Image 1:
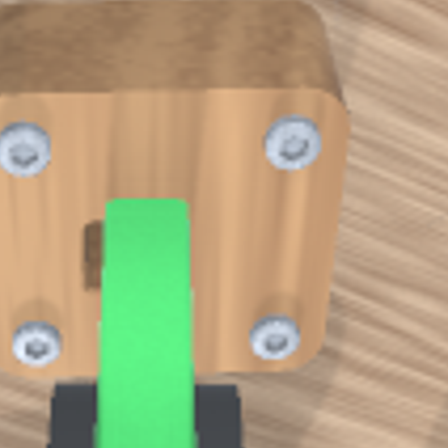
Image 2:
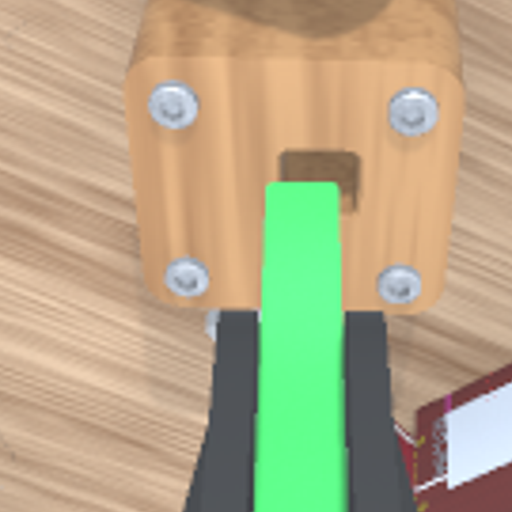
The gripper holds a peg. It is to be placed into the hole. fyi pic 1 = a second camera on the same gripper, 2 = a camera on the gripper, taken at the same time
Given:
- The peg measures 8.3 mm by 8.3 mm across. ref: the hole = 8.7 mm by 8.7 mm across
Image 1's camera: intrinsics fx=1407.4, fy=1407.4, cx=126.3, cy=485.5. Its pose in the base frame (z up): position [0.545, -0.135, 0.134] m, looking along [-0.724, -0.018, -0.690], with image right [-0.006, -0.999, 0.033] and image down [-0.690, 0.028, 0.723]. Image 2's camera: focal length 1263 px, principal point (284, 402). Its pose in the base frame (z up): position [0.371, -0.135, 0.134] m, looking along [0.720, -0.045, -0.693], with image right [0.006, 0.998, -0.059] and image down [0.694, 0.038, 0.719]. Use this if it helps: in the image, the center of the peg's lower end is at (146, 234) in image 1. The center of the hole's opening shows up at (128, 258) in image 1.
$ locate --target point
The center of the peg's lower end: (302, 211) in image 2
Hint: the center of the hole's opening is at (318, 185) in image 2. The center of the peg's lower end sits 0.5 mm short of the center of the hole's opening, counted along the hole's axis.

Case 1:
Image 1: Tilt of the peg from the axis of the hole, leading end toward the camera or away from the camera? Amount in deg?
away, 0.3 degrees
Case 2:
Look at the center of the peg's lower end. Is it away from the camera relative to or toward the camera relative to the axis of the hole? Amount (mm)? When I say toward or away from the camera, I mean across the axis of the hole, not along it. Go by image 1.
toward, 3 mm
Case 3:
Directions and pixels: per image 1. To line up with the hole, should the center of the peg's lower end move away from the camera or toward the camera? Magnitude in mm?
away, 3 mm
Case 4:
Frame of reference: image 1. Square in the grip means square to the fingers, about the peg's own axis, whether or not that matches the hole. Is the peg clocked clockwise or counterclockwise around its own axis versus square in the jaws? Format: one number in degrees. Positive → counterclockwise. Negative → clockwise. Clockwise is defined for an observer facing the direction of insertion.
0.0
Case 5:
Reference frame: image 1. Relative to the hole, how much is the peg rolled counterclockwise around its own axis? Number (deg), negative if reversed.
0.0
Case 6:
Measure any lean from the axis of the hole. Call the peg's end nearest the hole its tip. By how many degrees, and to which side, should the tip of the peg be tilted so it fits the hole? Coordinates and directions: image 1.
2.6° to the left
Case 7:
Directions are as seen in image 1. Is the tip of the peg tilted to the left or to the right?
The tip is tilted to the right.
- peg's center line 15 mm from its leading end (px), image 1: (146, 330)
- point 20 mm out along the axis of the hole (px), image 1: (135, 390)
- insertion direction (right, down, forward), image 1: [-0.03, -0.72, 0.69]
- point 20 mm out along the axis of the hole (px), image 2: (311, 303)
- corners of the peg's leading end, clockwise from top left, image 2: (265, 182), (339, 182), (337, 240), (266, 240)
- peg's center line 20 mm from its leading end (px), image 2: (301, 330)
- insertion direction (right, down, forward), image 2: [0.06, -0.72, 0.69]
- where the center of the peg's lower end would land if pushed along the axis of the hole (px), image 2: (302, 209)
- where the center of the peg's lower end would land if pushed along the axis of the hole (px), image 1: (146, 231)
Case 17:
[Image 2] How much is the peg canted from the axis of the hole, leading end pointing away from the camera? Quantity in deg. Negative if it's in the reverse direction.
0.0
